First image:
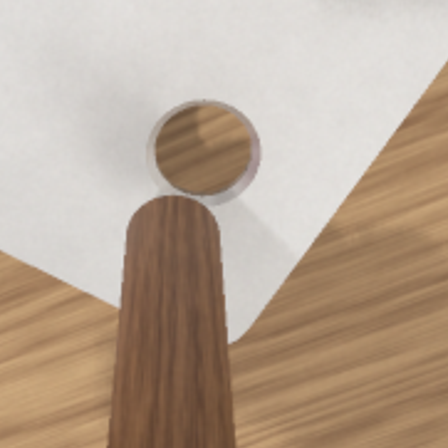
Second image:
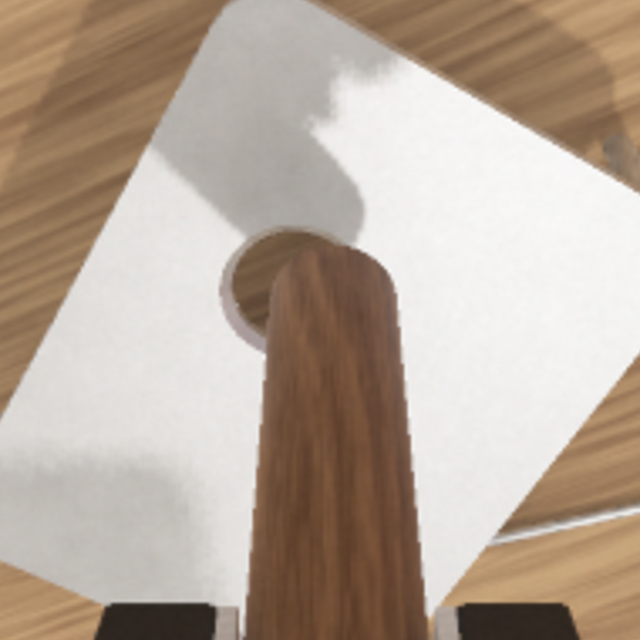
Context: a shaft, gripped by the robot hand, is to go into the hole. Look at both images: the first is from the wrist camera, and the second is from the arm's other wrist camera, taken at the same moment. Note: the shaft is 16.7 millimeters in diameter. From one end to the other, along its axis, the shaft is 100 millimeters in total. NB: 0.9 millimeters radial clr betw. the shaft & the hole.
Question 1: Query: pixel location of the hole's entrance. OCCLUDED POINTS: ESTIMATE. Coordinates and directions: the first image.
[203, 155]
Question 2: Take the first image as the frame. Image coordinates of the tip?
[173, 233]
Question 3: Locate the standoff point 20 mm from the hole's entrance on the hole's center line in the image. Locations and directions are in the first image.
[206, 201]
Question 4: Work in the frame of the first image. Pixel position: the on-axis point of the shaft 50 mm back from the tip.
[171, 400]
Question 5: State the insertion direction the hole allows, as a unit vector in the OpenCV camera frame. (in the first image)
[0.00, -0.53, 0.85]
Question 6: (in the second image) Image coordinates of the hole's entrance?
[294, 294]
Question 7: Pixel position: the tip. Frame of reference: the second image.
[333, 297]
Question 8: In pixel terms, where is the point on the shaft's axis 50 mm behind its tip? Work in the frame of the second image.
[335, 519]
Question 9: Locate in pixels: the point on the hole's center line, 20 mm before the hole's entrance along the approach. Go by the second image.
[290, 361]
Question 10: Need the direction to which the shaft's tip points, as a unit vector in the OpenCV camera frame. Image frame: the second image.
[-0.01, -0.52, 0.86]
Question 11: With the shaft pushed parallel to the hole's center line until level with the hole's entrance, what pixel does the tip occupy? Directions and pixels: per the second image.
[333, 244]
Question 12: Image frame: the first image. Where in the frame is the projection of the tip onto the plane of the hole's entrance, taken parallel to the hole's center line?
[172, 193]
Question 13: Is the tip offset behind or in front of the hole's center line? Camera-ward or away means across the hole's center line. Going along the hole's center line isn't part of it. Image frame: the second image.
In front
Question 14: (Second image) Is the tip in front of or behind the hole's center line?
In front
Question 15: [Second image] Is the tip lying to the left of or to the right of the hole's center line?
Right
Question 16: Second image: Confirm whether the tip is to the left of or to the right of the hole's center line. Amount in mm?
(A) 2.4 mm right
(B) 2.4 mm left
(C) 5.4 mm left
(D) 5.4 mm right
D
